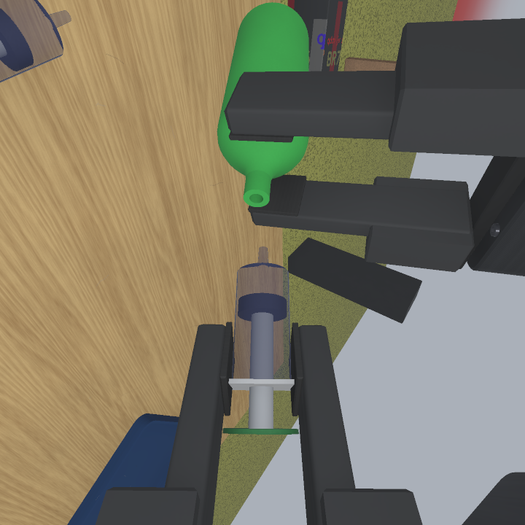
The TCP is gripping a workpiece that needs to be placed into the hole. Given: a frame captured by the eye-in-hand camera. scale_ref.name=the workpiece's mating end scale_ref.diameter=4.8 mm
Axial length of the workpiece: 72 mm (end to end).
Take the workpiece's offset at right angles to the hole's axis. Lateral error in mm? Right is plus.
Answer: 4.8 mm
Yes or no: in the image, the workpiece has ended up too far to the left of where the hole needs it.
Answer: No
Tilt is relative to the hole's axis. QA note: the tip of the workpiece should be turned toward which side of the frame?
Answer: Right
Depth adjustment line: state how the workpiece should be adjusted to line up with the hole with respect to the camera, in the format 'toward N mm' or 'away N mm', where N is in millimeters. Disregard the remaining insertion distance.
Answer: toward 23.1 mm
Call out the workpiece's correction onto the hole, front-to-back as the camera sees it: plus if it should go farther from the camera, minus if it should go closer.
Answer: -23.1 mm
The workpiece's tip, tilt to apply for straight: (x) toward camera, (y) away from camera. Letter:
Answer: y
